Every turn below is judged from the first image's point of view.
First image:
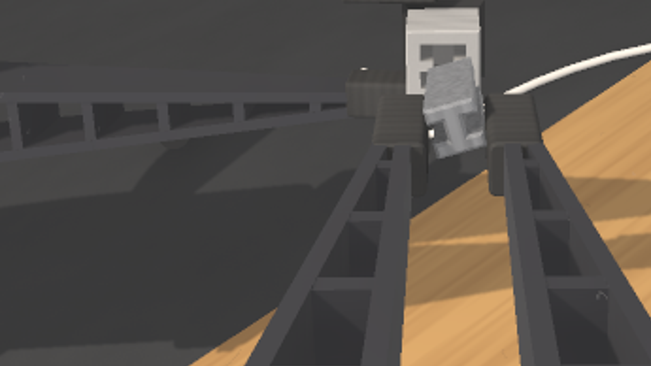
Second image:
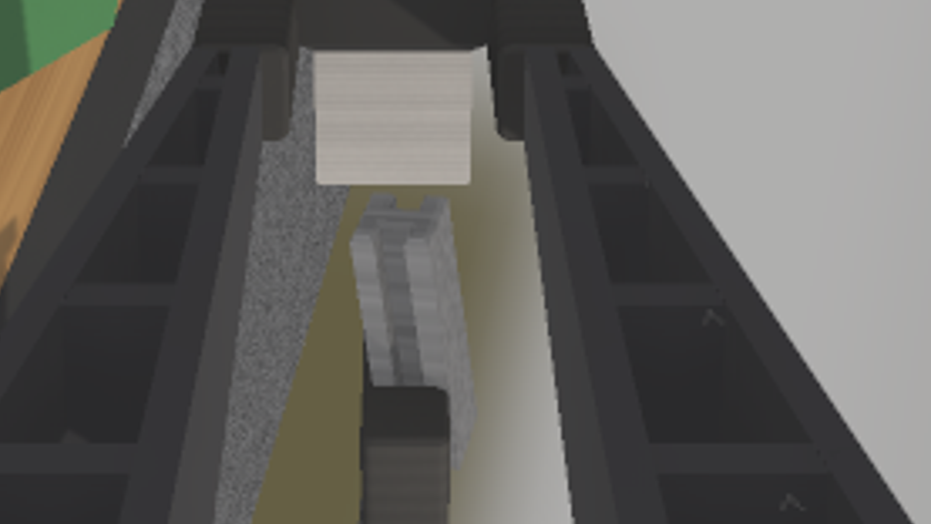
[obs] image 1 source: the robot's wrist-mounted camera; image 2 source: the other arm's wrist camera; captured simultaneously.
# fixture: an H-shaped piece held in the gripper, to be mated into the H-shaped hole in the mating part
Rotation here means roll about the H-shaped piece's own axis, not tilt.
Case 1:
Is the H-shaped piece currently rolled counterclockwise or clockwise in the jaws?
Counterclockwise
